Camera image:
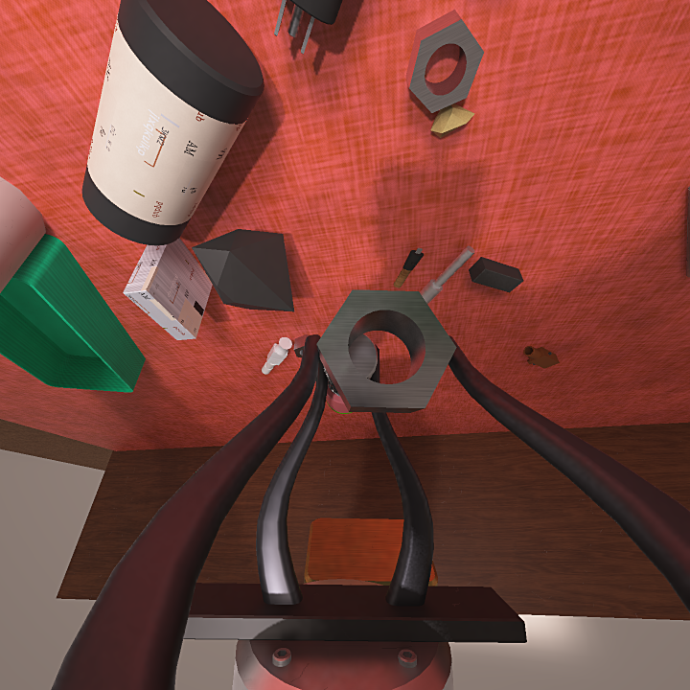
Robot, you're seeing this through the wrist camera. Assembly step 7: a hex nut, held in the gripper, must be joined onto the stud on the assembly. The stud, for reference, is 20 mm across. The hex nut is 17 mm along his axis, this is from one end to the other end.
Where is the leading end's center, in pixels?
[378, 360]
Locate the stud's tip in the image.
[350, 355]
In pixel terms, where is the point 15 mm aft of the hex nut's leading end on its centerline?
[385, 347]
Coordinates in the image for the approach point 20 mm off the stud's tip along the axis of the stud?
[352, 337]
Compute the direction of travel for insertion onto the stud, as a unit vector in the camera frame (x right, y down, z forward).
[-0.02, 0.29, 0.96]
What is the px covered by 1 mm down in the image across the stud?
2.8
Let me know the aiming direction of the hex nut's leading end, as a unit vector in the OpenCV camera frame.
[-0.02, 0.29, 0.96]
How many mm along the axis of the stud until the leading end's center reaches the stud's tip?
Unclear from nearly end-on: probably 3 to 15 mm. A look from the side would settle it.
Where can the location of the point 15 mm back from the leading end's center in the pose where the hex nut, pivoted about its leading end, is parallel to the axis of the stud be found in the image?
[385, 347]
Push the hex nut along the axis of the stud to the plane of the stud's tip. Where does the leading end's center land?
[375, 366]
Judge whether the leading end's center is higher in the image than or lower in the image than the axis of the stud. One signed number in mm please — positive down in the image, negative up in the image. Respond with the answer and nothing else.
+4
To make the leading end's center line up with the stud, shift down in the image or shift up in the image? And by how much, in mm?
Up, 4 mm
